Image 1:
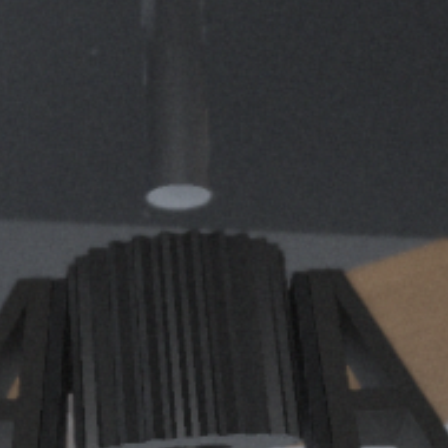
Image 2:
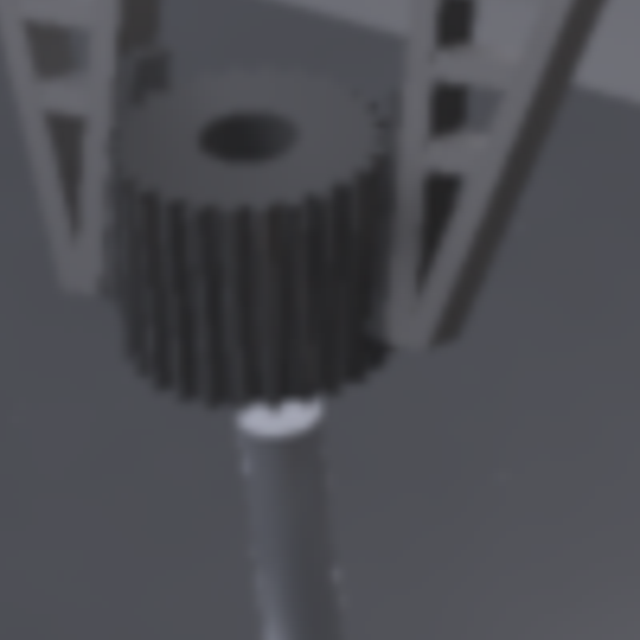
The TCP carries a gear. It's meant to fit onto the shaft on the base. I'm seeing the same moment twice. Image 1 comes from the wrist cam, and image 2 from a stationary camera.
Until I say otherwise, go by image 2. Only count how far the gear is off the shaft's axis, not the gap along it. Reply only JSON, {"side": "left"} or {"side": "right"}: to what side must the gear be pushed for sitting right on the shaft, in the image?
{"side": "right"}
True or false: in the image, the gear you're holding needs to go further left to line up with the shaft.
False
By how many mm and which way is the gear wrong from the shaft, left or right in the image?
1.0 mm left
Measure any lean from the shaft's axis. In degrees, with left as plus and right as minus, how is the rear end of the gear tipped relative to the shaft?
-2°
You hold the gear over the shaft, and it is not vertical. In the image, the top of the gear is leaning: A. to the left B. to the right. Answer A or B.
B
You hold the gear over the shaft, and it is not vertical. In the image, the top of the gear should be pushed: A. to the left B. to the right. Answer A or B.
A
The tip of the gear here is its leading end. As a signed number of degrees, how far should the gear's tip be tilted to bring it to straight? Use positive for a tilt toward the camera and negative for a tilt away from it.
+2°
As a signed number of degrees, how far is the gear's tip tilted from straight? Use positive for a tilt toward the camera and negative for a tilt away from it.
-2°
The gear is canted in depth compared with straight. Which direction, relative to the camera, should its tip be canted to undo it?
Toward the camera
